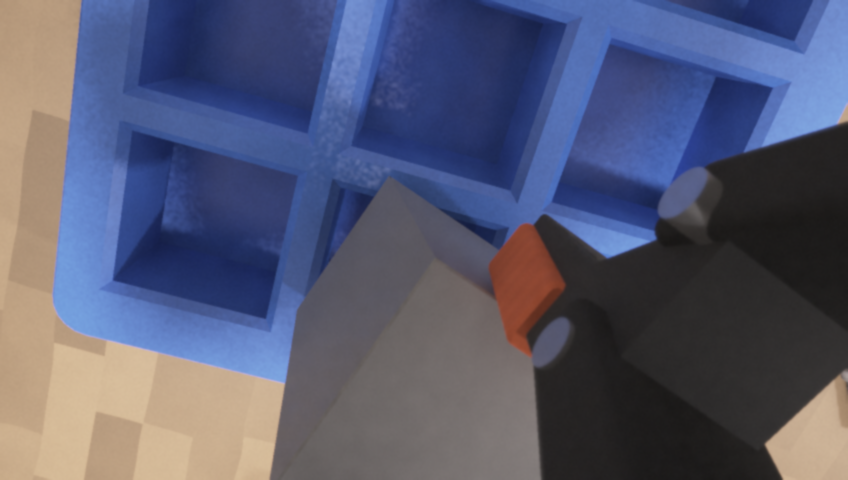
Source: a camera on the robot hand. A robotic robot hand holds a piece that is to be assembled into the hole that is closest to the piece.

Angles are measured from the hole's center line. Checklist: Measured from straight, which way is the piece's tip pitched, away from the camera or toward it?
The tip is pitched 5° away from the camera.

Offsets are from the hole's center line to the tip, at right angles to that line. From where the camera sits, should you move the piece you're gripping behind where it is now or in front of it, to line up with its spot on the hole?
Behind

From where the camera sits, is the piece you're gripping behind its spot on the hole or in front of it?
In front

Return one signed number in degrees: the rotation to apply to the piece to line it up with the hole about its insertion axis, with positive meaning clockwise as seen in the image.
-20

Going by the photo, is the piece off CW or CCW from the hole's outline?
It's off 20° CW.

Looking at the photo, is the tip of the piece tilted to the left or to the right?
To the left.

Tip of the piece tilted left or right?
Left

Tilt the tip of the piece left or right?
Right

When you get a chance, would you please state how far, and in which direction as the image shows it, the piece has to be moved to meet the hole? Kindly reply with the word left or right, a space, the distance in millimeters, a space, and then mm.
left 3 mm

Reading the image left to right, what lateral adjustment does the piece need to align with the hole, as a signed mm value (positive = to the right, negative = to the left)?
-3 mm
